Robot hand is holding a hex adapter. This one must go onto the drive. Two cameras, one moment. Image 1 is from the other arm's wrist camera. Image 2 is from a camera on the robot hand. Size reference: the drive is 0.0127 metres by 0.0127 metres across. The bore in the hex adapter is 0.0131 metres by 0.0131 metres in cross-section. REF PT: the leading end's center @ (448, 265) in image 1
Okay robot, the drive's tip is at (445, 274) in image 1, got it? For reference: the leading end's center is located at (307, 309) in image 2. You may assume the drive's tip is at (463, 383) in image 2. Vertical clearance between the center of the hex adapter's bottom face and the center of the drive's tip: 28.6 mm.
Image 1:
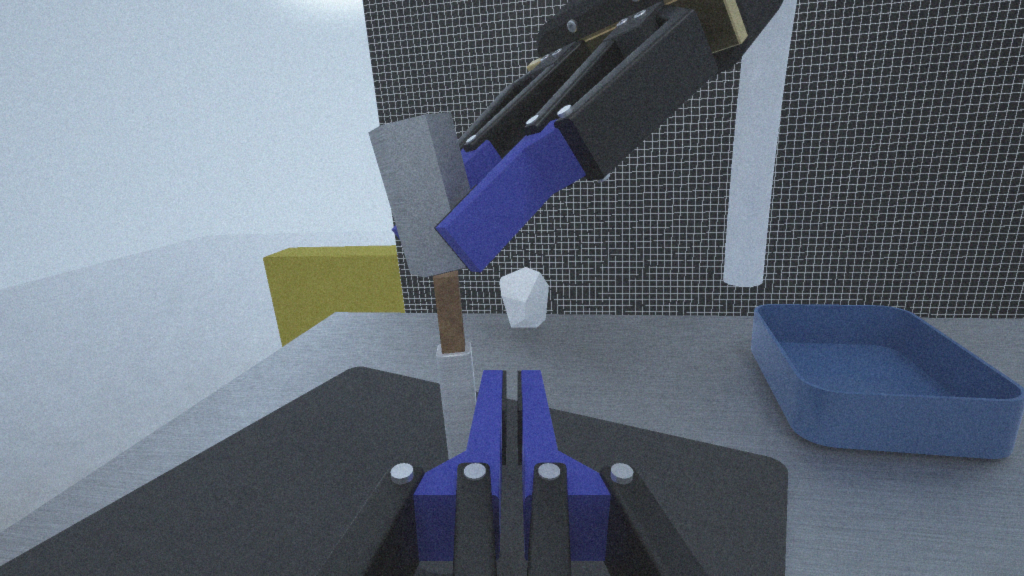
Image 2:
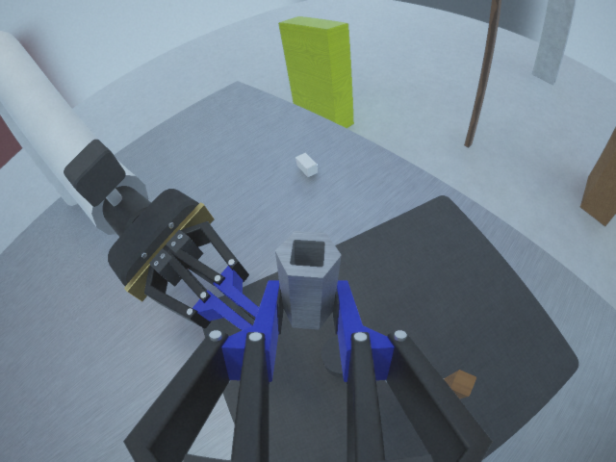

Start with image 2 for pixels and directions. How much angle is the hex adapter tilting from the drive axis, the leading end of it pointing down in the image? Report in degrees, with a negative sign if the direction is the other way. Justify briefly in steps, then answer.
Leading end at (307, 309)
30 mm back along its center line: (307, 276)
If it were straight, that would be at (299, 283)
The difference has a component of 7.0 px up in the image
At about 2.04 px/mm, that's 7.0 / 2.04 = 3.4 mm
Its tail end leans asin(3.4 / 30) = 7° that way, so its leading end points down in the image
So: 7
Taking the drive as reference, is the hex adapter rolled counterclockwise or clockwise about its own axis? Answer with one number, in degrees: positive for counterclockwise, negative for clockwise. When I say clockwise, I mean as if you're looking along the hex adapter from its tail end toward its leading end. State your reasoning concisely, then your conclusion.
Across its leading end, its midline runs from (284, 307) to (331, 310)
Matched to the drive, that would run from (288, 298) to (328, 320)
So it's rolled about 28° counterclockwise
So: 28
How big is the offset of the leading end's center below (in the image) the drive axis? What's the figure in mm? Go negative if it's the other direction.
-43.8
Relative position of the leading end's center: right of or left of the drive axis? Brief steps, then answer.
Leading end at (307, 309), drive at (463, 383)
Gap along the axis ≈ 28.6 mm
Pushed straight on, it lands at (313, 326)
Its miss has a component of 147.4 px left
Scale that way ≈ 1.72 px/mm
Offset = 147.4 / 1.72 = 85.7 mm
So: left
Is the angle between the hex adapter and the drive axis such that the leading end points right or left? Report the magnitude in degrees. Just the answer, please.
7° left
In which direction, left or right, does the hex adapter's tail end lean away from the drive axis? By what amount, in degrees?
7° right
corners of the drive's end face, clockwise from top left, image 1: (434, 272), (458, 270), (457, 276), (432, 278)
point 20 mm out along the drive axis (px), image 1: (441, 237)
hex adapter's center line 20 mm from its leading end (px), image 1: (432, 206)
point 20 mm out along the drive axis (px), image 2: (476, 377)
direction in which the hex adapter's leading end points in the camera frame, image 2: [0.00, 0.69, 0.73]
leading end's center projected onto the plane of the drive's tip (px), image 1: (457, 344)
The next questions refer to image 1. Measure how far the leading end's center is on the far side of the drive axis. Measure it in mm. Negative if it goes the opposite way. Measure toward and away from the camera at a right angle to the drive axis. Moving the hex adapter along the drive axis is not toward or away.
-96.1
